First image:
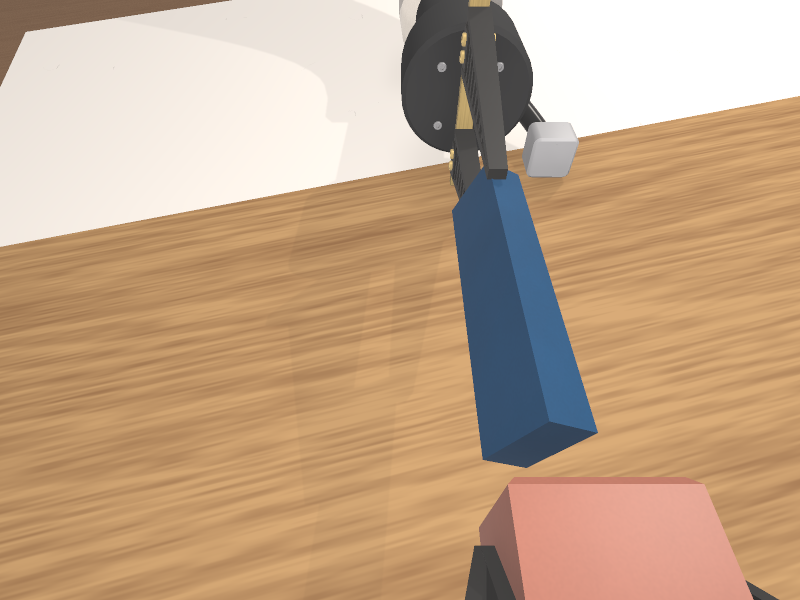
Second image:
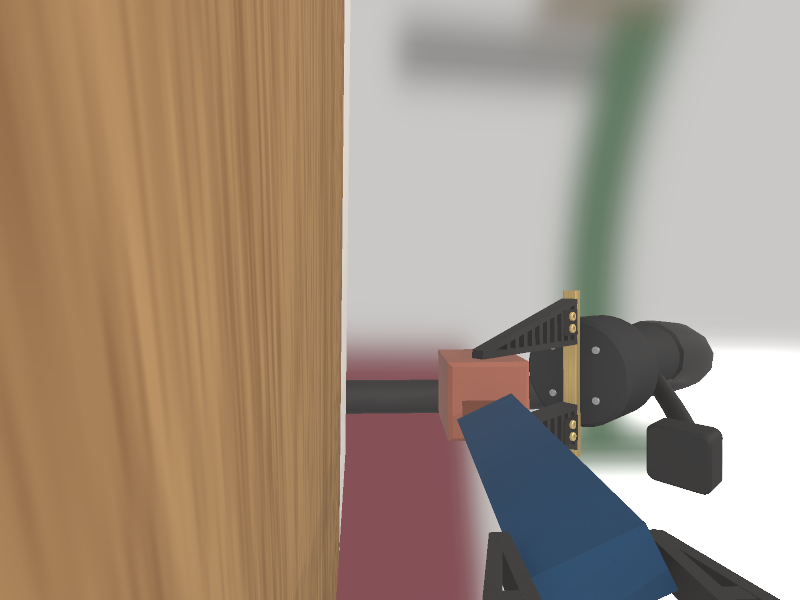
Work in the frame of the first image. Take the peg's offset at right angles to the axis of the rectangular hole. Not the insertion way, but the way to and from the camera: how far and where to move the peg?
3.4 mm closer to the camera
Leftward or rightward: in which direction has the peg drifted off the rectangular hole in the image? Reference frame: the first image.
Rightward
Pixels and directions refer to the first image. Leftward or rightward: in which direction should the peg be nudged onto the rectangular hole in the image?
Leftward
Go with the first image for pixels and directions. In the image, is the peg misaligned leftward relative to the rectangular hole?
No
